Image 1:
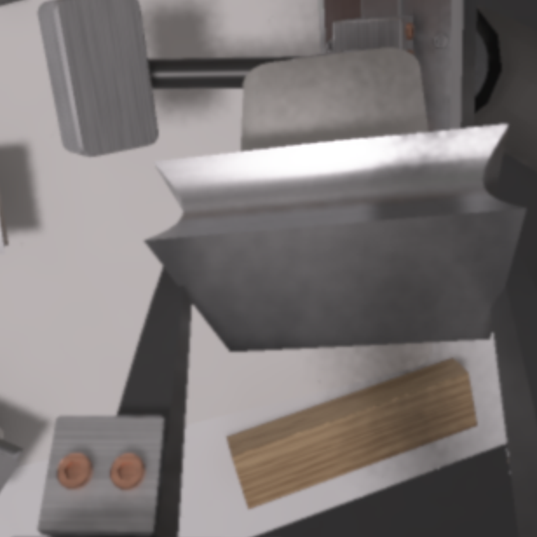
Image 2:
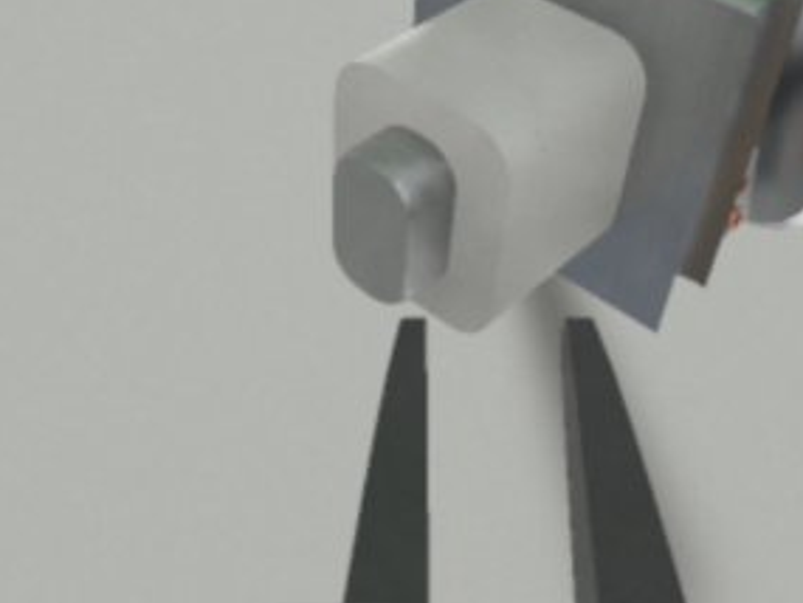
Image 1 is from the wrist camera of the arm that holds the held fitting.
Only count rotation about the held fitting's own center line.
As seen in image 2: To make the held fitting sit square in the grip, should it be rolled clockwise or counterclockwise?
Counterclockwise
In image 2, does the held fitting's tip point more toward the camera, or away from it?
Toward
